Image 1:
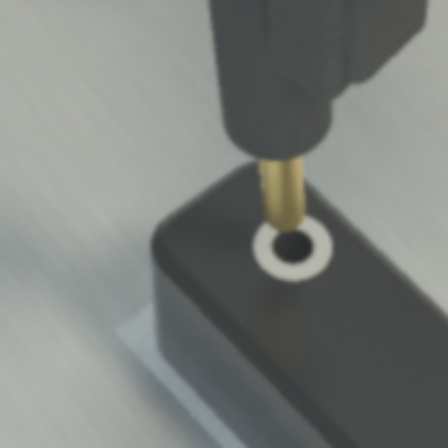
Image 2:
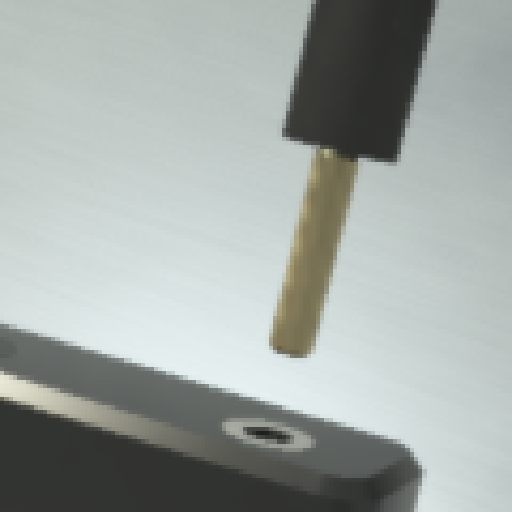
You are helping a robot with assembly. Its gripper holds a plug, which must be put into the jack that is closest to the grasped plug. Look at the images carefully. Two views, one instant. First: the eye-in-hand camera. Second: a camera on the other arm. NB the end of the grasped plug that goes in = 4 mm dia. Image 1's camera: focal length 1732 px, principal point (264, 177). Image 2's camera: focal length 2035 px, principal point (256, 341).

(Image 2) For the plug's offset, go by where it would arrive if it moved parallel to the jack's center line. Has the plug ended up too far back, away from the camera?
Yes
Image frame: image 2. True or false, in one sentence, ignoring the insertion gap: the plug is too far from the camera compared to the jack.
True, it is too far from the camera.
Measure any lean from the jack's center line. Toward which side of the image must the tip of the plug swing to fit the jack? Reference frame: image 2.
Right
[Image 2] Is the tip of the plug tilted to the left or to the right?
The tip is tilted to the left.
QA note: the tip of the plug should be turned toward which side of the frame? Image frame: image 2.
Right
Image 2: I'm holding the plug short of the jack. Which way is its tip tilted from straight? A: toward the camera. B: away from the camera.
A
